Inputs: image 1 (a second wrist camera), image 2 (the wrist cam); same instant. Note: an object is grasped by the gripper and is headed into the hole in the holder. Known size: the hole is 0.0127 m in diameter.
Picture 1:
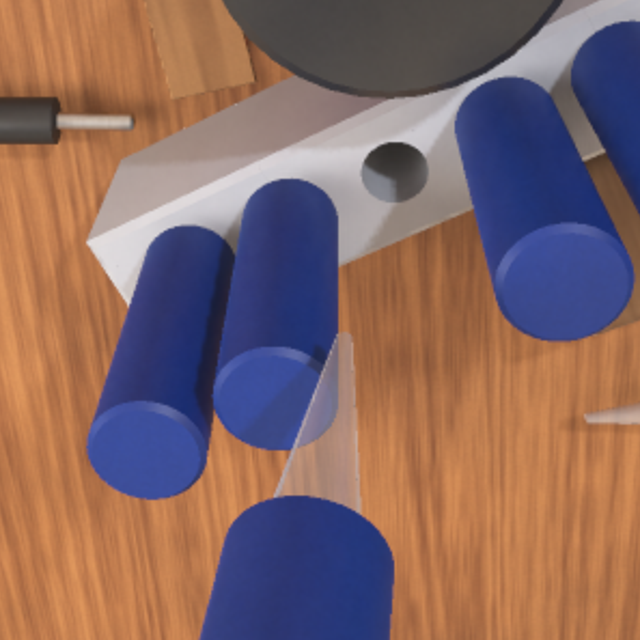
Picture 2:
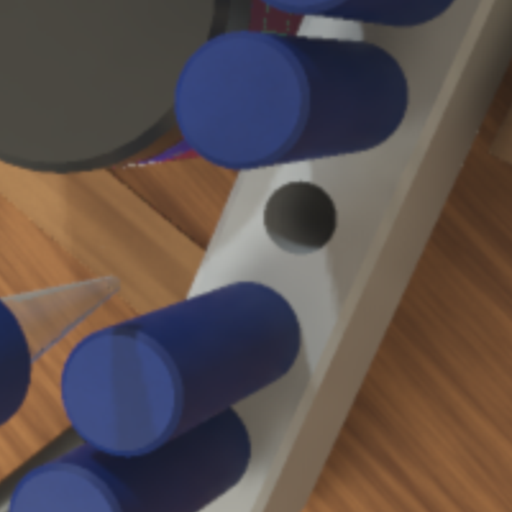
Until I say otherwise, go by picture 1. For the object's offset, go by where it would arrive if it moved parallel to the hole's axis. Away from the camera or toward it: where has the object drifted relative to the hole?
Toward it

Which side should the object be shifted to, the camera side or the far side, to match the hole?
The far side, 3 mm.

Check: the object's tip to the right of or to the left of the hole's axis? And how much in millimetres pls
10 mm left

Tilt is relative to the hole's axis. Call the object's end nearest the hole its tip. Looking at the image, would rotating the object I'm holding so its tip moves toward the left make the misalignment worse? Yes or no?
No

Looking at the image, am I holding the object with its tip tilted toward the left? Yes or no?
No

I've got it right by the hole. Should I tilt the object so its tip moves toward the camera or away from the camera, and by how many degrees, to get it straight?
Tip away from the camera, 2°

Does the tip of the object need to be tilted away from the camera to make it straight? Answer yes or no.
yes

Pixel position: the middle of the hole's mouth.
(394, 172)

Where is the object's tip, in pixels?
(344, 339)

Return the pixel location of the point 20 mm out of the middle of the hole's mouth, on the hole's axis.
(400, 219)

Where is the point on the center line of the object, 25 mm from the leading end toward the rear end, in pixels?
(325, 455)

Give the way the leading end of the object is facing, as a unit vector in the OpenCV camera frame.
[0.18, -0.47, 0.86]

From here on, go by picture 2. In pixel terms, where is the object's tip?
(112, 284)

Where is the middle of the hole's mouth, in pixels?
(299, 217)

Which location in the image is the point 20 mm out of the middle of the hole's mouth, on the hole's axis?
(265, 227)

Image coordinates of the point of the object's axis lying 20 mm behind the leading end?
(48, 315)

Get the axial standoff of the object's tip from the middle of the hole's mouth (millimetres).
63

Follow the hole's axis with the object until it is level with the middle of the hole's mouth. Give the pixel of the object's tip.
(248, 244)

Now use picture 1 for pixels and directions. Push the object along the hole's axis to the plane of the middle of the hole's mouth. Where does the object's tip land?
(342, 162)
